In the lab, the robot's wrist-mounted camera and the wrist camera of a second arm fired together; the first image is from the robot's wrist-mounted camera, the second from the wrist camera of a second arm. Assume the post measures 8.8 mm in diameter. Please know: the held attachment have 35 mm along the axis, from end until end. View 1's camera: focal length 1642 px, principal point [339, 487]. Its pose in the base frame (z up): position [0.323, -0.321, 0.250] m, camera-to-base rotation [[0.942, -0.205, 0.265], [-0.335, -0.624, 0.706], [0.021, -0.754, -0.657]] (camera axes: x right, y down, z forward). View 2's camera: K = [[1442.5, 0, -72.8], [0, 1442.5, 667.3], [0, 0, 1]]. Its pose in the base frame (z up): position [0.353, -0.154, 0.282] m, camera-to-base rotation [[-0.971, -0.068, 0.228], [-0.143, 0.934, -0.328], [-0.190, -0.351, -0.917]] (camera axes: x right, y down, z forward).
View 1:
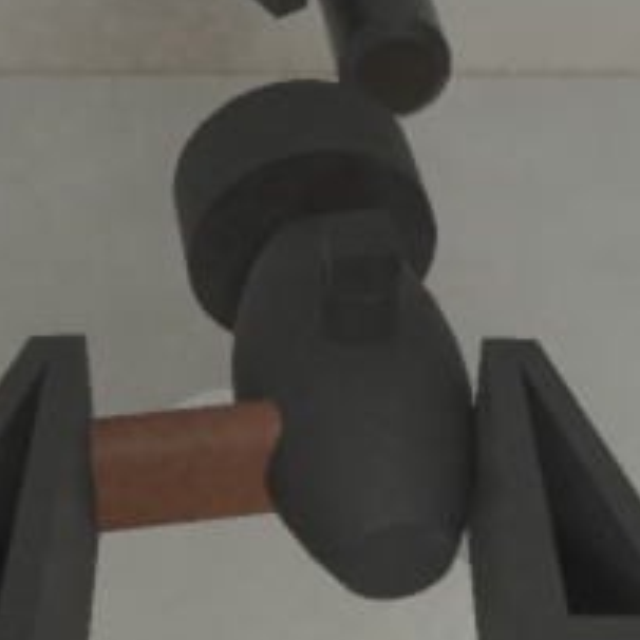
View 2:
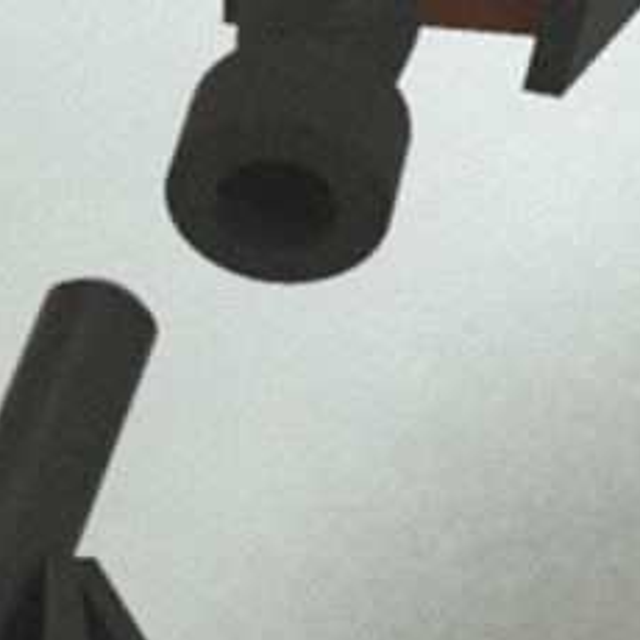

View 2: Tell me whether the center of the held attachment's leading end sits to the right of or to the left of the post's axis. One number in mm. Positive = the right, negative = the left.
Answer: 9.2
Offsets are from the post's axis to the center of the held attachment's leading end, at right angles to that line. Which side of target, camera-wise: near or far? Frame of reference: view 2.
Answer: Near.
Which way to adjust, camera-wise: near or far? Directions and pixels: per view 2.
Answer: Far.
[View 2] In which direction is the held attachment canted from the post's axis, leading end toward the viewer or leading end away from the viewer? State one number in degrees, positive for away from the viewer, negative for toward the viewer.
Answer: -5
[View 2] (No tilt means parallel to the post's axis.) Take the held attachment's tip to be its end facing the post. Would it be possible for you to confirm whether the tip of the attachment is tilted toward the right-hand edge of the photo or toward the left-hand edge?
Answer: It is tilted toward the right-hand edge.
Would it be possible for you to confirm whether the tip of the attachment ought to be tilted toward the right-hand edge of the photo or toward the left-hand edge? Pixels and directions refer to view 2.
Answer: It ought to be tilted toward the left-hand edge.
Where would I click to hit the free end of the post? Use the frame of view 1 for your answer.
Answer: [397, 76]
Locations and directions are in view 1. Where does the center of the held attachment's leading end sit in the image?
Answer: [292, 180]
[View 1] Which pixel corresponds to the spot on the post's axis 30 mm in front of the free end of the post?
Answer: [469, 321]
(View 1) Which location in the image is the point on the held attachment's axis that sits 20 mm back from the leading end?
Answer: [346, 375]
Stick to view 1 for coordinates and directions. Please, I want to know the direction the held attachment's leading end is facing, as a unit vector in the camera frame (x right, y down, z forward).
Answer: [-0.19, -0.73, 0.65]
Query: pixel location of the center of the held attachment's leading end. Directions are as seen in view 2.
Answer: [274, 207]
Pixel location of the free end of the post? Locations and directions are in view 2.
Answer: [105, 305]
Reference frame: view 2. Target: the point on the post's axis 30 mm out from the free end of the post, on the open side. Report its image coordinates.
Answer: [223, 6]
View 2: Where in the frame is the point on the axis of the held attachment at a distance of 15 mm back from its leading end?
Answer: [314, 67]
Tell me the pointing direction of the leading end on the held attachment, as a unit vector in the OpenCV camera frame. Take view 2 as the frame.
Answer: [-0.31, 0.87, -0.40]
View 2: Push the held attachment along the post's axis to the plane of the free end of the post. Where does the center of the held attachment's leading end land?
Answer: [228, 337]
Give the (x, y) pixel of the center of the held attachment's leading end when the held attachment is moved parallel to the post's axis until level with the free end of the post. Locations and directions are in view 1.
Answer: [276, 91]
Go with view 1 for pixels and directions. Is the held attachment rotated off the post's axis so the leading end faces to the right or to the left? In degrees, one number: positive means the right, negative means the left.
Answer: -3
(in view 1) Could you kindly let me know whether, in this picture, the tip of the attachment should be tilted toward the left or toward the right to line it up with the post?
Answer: The tip should be tilted toward the right.
